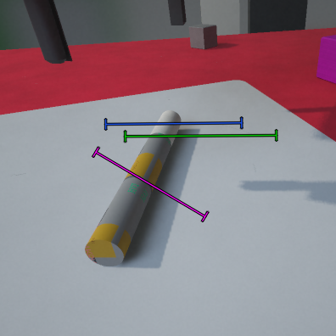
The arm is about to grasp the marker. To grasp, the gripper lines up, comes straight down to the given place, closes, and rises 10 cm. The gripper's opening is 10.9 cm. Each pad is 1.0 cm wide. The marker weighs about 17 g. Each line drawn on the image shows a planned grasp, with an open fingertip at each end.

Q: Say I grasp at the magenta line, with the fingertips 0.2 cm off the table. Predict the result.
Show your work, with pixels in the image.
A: Open fingertips: (95, 152) and (205, 216)
Way in: clear.
The fingers overlap it by 1.4 cm from their tips.
Width at the pads: 2.6 cm
Once gripped, the pads press on it head-on.
Weight: about 17 g
Center of mass: (148, 166), 0.8 cm horizontally from the middle of where it's gripped
The pads can hold that.
Answer: It's held firmly, and lifts cleanly.
